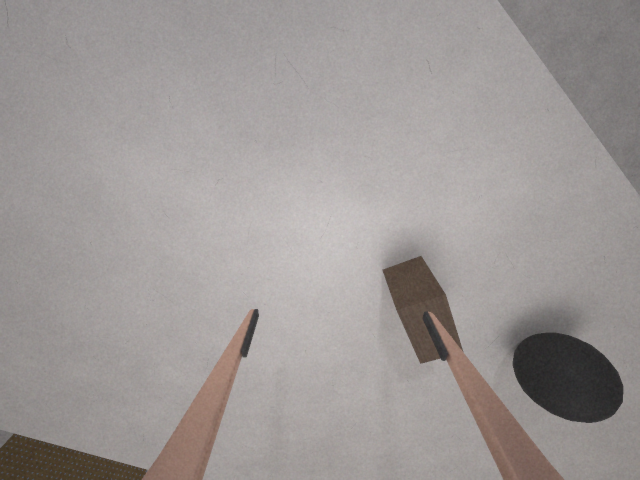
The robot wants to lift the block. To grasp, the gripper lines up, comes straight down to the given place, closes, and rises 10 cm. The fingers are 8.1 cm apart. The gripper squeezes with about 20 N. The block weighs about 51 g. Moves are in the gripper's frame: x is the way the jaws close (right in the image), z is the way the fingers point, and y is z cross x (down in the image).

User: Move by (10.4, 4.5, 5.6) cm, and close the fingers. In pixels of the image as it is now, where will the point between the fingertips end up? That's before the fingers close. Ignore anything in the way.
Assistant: (467, 304)

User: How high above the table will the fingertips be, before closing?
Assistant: 1.7 cm

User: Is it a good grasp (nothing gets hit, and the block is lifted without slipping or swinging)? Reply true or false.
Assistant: false

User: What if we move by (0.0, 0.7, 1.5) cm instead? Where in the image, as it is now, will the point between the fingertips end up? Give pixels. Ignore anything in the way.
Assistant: (338, 303)

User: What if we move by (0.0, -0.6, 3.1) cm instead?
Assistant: (338, 266)

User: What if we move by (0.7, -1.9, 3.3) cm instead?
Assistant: (350, 246)
